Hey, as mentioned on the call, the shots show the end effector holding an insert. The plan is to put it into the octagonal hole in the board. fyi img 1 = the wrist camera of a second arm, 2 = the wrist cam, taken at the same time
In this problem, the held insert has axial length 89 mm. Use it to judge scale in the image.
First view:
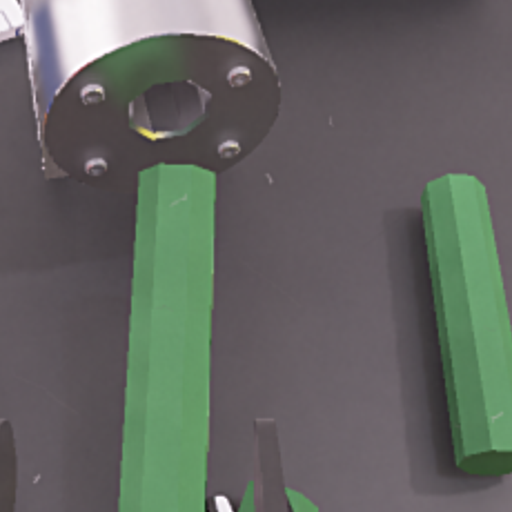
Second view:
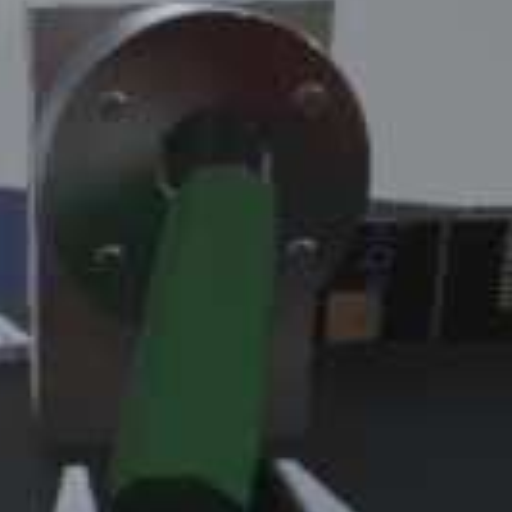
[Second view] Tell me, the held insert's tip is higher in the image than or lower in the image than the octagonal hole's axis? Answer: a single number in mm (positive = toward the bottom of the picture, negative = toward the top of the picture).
+7.3
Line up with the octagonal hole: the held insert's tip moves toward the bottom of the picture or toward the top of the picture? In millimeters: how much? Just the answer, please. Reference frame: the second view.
Up, 7.3 mm
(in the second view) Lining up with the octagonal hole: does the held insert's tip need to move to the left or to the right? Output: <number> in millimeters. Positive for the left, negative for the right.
-0.5
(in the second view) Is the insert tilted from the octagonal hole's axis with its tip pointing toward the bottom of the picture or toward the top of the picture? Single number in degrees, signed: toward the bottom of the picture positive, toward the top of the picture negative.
-17
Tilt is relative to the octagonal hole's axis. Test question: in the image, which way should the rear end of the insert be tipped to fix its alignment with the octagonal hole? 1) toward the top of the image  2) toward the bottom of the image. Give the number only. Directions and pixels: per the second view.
1
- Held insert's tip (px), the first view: [178, 178]
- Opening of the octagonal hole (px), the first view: [169, 110]
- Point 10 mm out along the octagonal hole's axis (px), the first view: [177, 141]
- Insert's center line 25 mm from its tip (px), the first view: [173, 276]
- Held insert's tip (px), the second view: [224, 214]
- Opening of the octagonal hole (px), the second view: [214, 159]
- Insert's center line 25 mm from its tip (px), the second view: [213, 284]
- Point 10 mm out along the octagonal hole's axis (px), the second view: [224, 167]
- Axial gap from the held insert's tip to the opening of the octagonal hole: 15.7 mm
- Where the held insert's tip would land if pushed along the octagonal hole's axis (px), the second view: [209, 199]
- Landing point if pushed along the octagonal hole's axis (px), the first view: [165, 129]
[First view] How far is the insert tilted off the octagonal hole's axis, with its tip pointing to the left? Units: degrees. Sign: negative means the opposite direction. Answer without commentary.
-16
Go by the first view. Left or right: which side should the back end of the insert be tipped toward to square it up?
Right
